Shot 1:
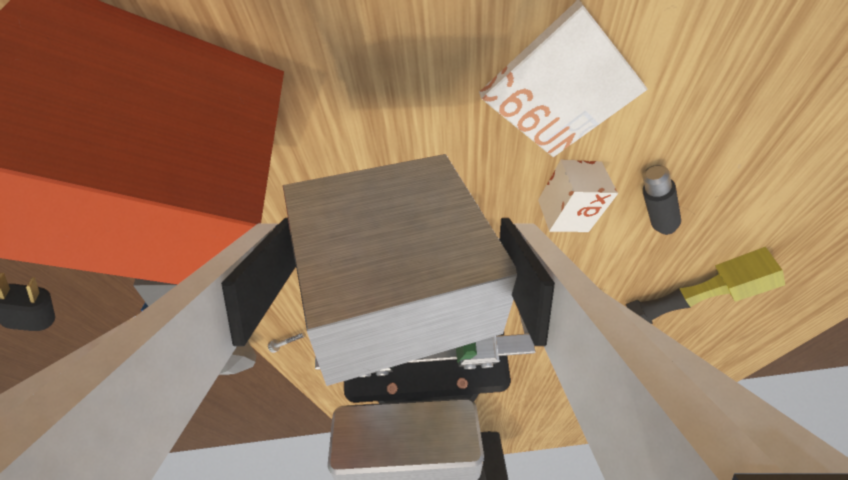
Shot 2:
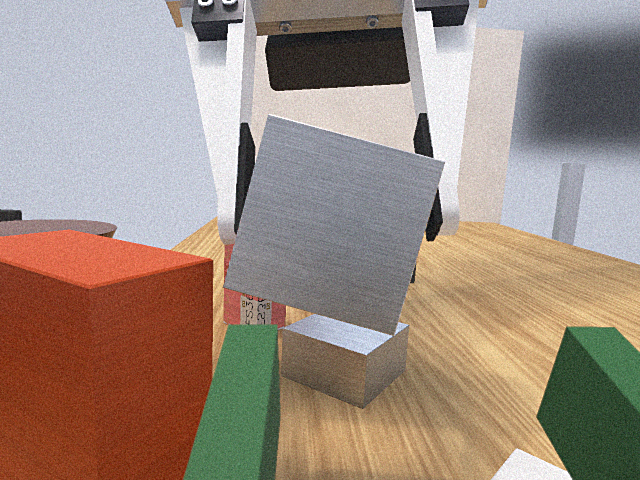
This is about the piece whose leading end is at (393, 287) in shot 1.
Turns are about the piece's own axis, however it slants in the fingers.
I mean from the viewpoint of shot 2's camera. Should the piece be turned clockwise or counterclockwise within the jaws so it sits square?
counterclockwise
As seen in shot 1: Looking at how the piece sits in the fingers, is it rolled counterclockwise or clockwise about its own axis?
counterclockwise
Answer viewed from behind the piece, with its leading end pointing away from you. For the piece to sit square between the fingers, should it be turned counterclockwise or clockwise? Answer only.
clockwise
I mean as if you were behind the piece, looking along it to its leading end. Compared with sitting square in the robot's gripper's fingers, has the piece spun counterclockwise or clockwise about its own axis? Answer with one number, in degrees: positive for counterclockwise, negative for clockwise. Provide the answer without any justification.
18
